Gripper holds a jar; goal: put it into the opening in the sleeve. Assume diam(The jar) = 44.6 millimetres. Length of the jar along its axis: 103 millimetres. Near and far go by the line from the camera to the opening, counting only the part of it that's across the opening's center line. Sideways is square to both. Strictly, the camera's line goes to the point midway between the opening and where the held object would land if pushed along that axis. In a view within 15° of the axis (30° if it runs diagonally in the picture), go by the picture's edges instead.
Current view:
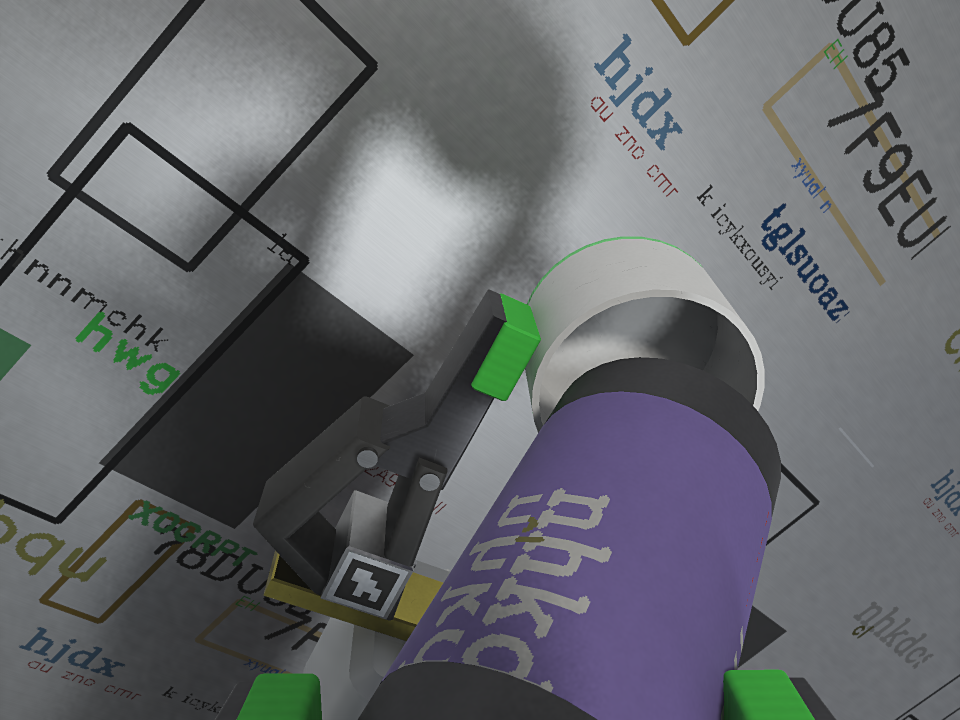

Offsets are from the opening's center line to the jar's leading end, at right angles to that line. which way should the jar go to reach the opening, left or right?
right
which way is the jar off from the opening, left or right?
left
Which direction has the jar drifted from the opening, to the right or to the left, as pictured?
It has drifted to the left.
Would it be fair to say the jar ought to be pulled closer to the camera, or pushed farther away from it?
pulled
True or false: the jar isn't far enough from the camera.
False
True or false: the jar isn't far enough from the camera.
False
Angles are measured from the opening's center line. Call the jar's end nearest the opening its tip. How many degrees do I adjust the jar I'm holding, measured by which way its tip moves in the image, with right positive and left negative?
-27°
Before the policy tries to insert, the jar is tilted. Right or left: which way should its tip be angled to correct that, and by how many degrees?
Left, 27 degrees
